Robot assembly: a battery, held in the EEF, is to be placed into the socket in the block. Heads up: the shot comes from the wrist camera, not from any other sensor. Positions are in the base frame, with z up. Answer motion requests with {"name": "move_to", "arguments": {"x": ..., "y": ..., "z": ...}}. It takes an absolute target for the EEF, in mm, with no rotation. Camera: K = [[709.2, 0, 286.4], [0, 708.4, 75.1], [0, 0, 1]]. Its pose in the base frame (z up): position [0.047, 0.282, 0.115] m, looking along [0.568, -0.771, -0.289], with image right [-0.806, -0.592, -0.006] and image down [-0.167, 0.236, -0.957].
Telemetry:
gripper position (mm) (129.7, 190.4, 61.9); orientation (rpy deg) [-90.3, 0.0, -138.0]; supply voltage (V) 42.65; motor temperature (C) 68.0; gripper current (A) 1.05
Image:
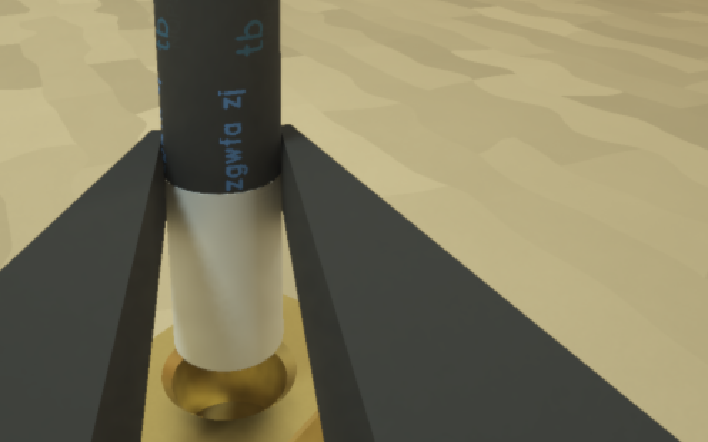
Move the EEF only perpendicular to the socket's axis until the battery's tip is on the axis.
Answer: {"name": "move_to", "arguments": {"x": 130.0, "y": 190.2, "z": 61.9}}
